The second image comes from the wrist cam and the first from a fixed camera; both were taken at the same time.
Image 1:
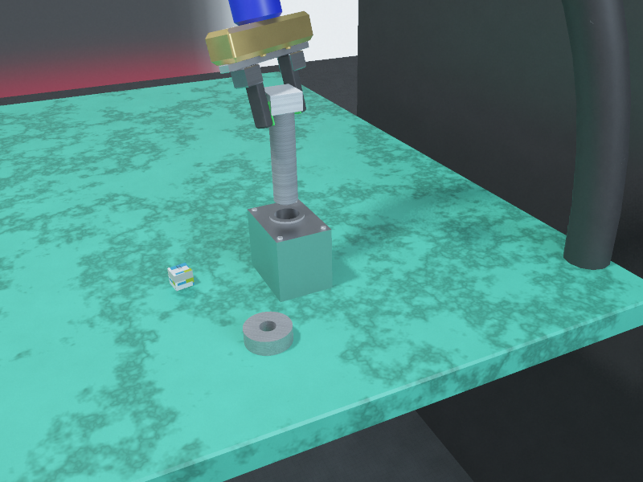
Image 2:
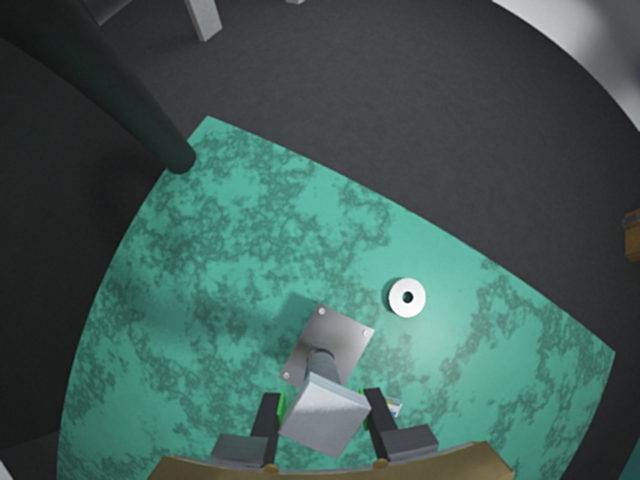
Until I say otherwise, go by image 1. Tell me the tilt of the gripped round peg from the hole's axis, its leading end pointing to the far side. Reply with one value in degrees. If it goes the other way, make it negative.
0
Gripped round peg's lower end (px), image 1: (286, 200)
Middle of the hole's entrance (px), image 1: (286, 213)
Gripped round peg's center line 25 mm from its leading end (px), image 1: (284, 175)
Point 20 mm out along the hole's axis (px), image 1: (285, 194)
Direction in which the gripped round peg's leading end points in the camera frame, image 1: [0.02, 0.87, 0.49]
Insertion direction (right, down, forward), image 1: [0.02, 0.87, 0.48]
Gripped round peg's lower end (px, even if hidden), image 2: (320, 365)
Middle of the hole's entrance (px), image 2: (320, 361)
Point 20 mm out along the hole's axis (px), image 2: (320, 367)
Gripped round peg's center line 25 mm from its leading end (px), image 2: (321, 373)
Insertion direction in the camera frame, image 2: [-0.01, 0.24, 0.97]
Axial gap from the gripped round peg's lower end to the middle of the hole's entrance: 14.1 mm
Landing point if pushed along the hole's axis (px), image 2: (320, 361)
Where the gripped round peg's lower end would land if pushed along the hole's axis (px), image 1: (286, 213)
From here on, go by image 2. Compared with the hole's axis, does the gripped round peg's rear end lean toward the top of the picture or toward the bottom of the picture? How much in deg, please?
0°
